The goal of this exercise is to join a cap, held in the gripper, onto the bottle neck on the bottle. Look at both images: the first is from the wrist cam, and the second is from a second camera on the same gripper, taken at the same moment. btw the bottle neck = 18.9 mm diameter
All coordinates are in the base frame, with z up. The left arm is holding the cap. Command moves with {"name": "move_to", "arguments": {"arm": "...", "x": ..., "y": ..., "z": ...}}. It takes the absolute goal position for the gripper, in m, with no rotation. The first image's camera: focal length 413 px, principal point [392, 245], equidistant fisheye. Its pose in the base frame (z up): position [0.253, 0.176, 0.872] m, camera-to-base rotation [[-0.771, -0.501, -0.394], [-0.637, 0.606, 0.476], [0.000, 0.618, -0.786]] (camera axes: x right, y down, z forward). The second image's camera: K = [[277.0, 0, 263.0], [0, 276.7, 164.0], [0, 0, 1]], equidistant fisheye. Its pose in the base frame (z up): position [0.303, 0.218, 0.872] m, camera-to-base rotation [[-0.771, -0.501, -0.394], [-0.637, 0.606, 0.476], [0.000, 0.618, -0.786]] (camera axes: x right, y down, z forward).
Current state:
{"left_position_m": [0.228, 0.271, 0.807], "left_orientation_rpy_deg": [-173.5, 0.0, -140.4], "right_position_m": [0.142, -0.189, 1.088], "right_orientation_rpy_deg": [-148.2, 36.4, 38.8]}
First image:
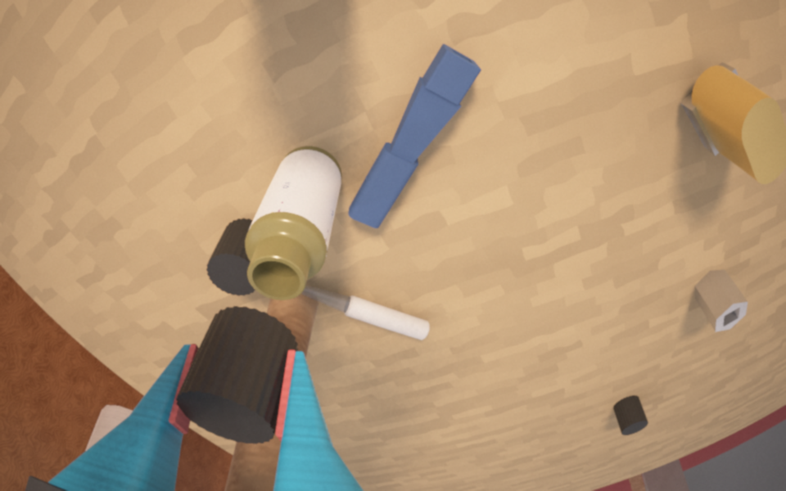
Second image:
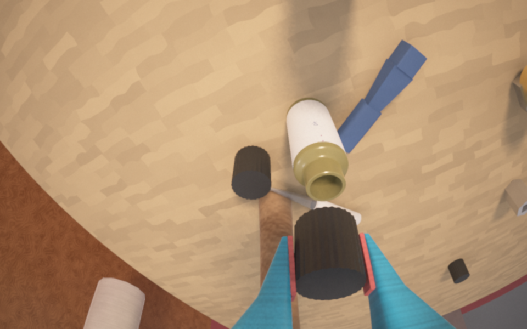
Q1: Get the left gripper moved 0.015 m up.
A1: {"name": "move_to", "arguments": {"arm": "left", "x": 0.228, "y": 0.271, "z": 0.822}}
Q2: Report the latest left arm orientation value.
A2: [-173.5, 0.0, -140.4]
